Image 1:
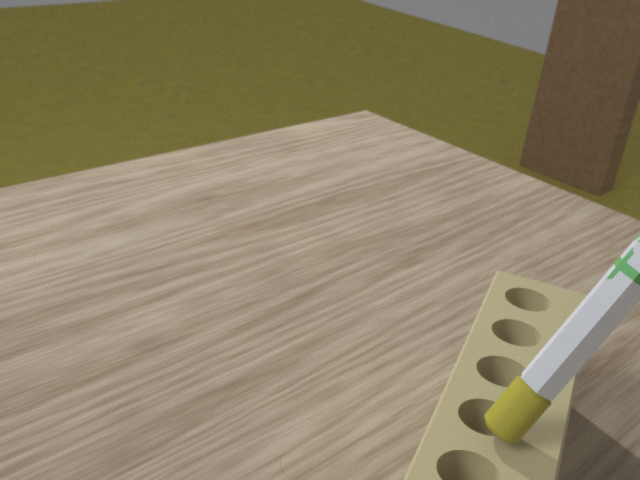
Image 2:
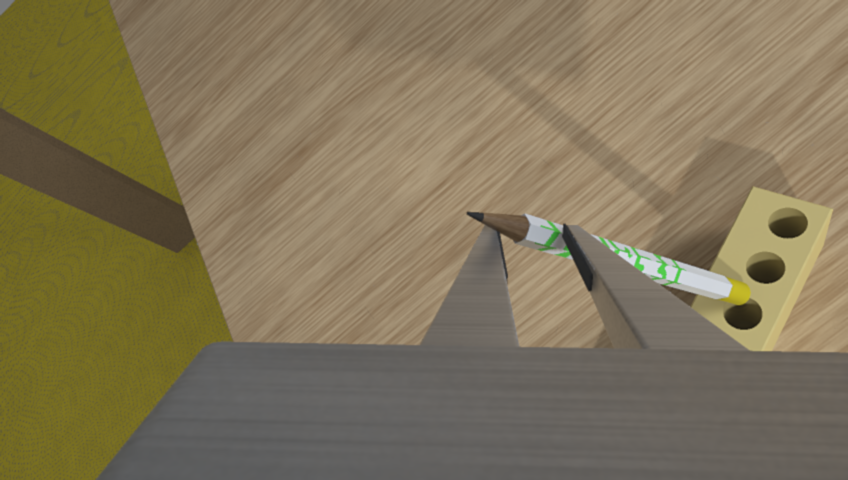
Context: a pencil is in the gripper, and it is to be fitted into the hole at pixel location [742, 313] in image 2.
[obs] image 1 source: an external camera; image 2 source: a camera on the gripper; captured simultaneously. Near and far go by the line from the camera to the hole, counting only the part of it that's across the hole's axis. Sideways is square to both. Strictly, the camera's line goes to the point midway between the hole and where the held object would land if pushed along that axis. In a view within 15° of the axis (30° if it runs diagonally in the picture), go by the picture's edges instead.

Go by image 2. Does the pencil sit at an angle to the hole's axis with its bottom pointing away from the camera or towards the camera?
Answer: Away
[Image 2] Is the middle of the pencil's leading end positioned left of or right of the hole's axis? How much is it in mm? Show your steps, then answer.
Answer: Bottom at (740, 293), hole at (742, 313)
Gap along the axis ≈ 2.1 mm
Pushed straight in, it lands at (740, 295)
Its miss has a component of 1.3 px left
Scale that way ≈ 2.69 px/mm
Offset = 1.3 / 2.69 = 0.5 mm
Final answer: 0.5 mm left
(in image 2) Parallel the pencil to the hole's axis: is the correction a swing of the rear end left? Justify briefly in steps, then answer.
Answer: Bottom at (740, 293)
50 mm back along its center line: (666, 272)
If it were straight, that would be at (737, 250)
The difference has a component of 72.4 px left
At about 3.02 px/mm, that's 72.4 / 3.02 = 24.0 mm
Its rear end leans asin(24.0 / 50) = 29° that way, so its bottom points right
Final answer: No
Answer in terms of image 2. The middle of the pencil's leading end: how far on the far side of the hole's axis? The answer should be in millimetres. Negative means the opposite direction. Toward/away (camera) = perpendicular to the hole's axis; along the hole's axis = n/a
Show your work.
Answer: Image 2: bottom at (740, 293), hole at (742, 313)
Image 1: bottom at (498, 431), hole at (487, 416)
Let g be the gap along the axis, d the offset away from image 2's camera, and s the offset to the right in image 2
s ≈ -0.5 mm
In image 2 it looks 8.2 mm out along the axis: 0.27 g + 0.96 d = 8.2
In image 1 it looks -2.5 mm out along the axis: 0.81 g - 0.55 d - 0.22 s = -2.5
Solving: g = 2.2 mm, d = 7.9 mm
Final answer: 7.9
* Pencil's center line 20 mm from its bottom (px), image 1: (551, 369)
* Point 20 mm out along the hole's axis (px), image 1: (503, 351)
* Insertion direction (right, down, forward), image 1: [-0.11, 0.89, 0.45]
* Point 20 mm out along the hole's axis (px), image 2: (741, 299)
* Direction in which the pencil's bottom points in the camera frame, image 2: [0.83, 0.21, 0.51]
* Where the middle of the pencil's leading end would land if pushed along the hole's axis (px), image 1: (496, 438)
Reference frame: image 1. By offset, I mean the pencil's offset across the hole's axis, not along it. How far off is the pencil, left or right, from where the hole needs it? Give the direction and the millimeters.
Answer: 3.5 mm right
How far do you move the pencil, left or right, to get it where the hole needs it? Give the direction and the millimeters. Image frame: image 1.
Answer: 3.5 mm left
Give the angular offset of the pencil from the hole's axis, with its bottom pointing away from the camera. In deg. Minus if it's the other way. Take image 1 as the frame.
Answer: -18
